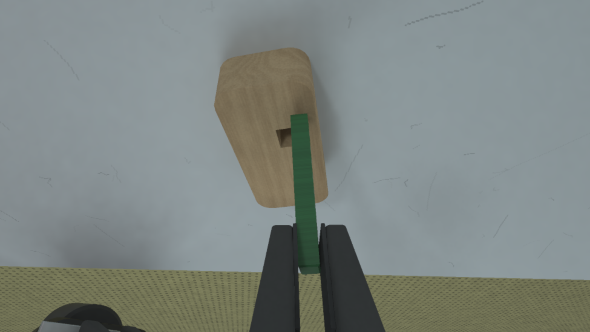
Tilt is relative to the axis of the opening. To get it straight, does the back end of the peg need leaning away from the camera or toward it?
Toward the camera
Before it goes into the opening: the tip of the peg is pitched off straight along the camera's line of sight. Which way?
Toward the lens
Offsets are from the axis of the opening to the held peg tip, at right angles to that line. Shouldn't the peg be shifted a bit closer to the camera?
No
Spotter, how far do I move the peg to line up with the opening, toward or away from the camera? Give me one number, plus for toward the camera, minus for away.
-10.9 mm
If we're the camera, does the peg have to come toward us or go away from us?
away from us
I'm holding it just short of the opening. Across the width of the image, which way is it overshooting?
To the right.
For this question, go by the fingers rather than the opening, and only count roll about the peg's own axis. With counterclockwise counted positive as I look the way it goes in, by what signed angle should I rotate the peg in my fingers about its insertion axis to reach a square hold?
-7°
